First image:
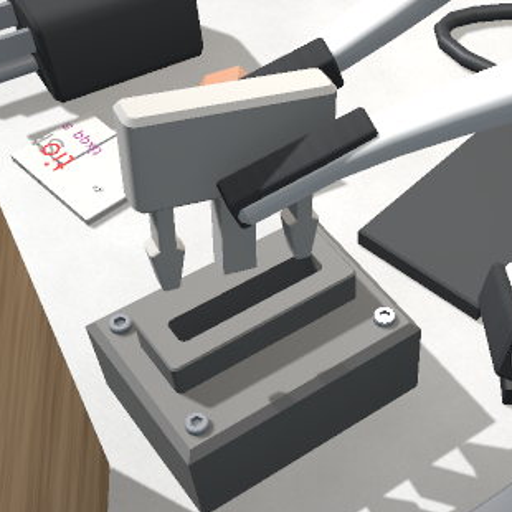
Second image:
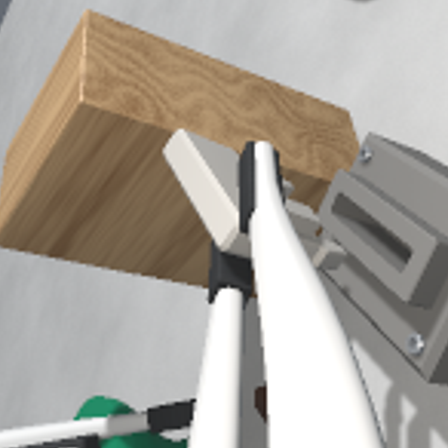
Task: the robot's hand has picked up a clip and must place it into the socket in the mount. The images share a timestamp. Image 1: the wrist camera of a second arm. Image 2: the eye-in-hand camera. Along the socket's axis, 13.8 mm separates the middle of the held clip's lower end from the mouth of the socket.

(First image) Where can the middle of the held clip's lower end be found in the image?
(235,265)
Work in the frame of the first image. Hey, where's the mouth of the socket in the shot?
(247,294)
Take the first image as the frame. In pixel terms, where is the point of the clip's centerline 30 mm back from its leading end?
(229,119)
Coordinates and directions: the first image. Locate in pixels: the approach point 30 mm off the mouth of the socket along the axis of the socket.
(229,182)
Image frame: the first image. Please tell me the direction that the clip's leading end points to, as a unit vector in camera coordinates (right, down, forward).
[-0.11, 0.69, 0.72]
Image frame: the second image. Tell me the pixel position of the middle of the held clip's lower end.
(310,223)
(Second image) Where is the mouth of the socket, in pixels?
(367,228)
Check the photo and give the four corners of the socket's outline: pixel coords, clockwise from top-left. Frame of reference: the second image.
(339,190), (414,249), (402,274), (329,211)
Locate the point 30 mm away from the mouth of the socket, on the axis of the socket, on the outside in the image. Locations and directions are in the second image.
(265,199)
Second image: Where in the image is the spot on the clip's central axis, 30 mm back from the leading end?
(214,189)
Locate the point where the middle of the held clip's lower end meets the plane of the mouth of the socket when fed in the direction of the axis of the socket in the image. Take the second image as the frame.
(355,235)
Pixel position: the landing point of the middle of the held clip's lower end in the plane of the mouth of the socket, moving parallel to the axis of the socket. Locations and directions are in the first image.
(243,312)
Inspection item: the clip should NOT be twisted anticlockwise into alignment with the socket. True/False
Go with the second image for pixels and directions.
False
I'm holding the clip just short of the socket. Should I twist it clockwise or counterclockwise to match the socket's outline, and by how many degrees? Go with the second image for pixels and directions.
Counterclockwise, 10 degrees.
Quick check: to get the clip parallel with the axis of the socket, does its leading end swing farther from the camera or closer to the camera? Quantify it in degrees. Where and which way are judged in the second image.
closer, 10 degrees
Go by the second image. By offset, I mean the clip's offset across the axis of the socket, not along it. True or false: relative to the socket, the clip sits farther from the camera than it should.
True
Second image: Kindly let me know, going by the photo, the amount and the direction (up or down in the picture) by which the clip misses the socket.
Down, 2.4 mm
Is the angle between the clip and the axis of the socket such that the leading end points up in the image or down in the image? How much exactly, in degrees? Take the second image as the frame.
down, 3 degrees
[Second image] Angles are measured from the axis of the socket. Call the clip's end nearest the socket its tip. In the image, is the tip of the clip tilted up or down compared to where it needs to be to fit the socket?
down
